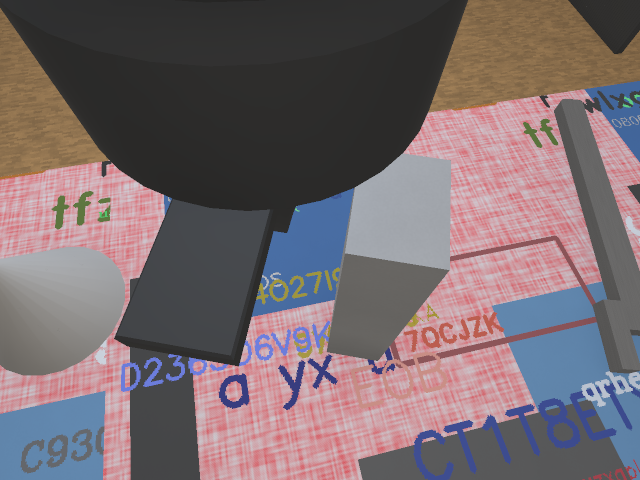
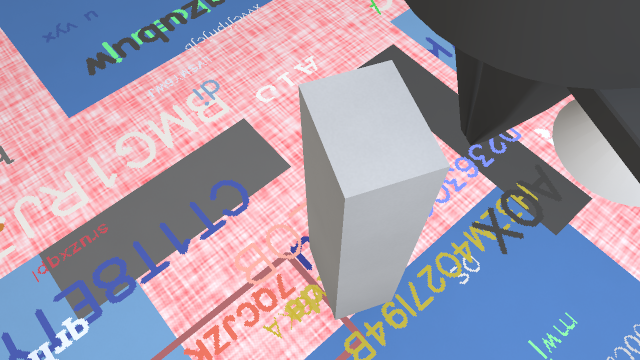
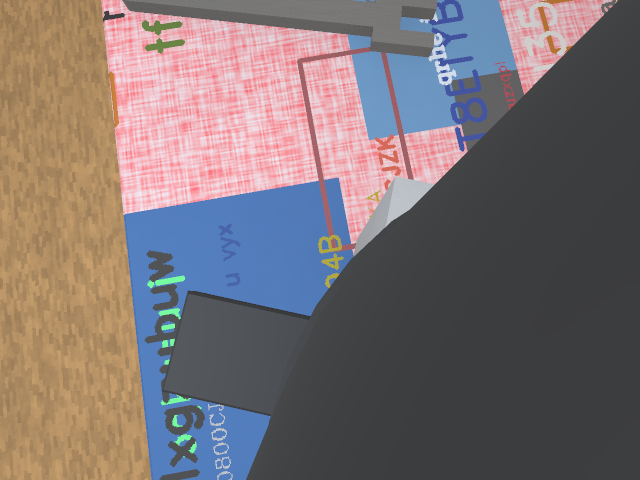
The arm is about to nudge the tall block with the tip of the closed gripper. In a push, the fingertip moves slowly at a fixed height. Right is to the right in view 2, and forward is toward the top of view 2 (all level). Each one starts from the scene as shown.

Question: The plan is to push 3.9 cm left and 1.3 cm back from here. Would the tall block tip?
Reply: Yes.

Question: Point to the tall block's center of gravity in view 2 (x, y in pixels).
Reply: (356, 220)

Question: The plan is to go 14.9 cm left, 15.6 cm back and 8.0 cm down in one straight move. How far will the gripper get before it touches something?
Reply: About 1.9 cm

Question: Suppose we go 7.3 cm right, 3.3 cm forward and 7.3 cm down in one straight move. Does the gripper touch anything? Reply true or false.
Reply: false

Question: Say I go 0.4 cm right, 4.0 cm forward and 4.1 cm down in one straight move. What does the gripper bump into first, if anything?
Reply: Nothing
